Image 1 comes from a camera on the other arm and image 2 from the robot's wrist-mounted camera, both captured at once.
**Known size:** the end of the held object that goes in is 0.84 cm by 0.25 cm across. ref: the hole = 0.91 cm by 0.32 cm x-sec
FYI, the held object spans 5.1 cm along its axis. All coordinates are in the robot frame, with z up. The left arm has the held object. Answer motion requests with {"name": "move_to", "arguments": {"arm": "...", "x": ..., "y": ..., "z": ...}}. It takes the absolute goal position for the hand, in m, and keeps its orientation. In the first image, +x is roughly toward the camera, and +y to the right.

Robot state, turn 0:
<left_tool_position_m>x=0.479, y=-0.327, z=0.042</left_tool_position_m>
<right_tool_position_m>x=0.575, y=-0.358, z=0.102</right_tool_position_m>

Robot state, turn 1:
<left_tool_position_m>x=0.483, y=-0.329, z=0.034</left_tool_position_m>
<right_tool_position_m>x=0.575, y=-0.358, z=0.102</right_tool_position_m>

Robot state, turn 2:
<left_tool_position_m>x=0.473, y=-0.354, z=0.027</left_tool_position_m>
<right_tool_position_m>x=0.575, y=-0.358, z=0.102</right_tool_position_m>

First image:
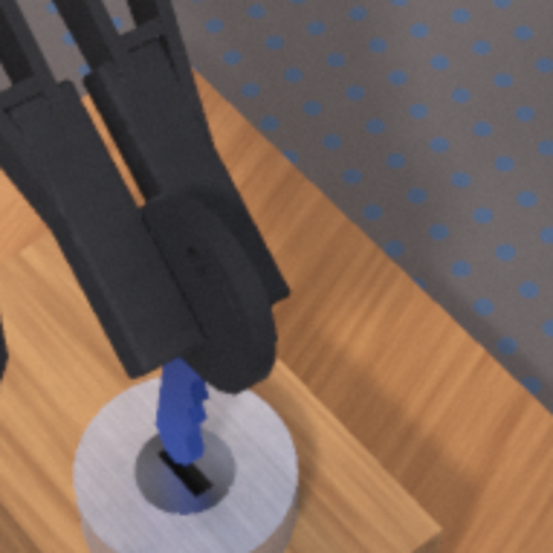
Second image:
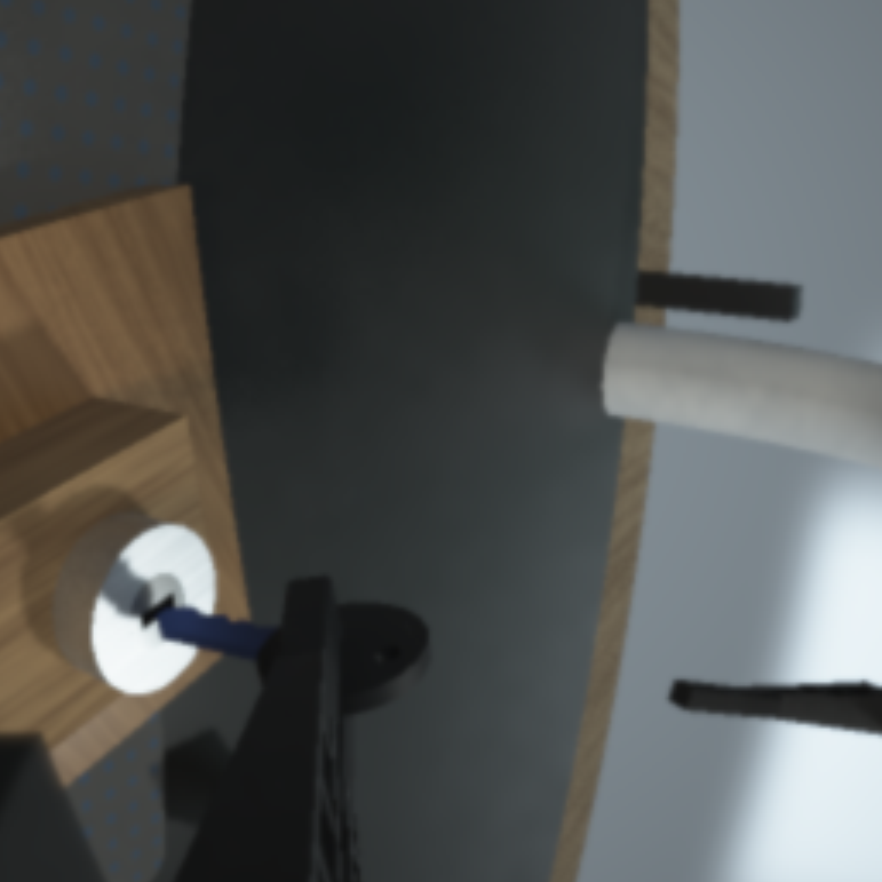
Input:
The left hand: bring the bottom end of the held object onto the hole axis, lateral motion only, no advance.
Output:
{"name": "move_to", "arguments": {"arm": "left", "x": 0.474, "y": -0.353, "z": 0.027}}
